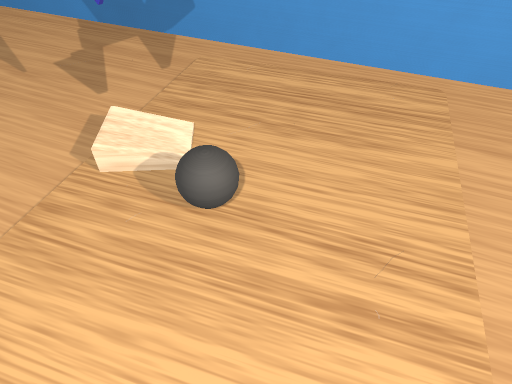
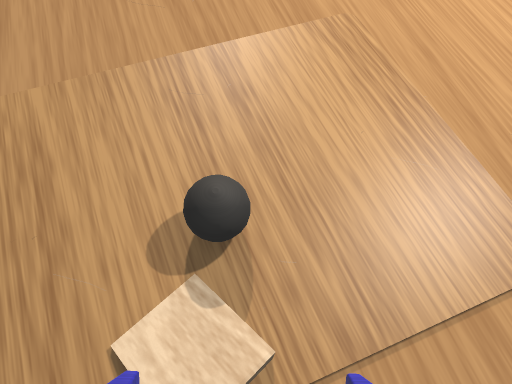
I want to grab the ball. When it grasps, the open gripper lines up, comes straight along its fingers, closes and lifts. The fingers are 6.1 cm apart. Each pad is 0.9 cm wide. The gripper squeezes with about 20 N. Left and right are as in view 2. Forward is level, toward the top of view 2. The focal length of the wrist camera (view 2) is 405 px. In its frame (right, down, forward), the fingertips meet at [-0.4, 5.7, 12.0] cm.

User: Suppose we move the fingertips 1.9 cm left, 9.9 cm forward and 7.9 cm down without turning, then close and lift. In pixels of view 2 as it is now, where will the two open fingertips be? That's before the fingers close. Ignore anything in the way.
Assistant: [161, 211] and [265, 214]

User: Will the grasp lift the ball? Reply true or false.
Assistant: true

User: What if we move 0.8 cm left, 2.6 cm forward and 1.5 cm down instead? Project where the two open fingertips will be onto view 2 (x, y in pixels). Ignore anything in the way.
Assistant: [137, 307] and [307, 310]

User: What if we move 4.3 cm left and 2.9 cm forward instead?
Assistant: [19, 284] and [205, 287]
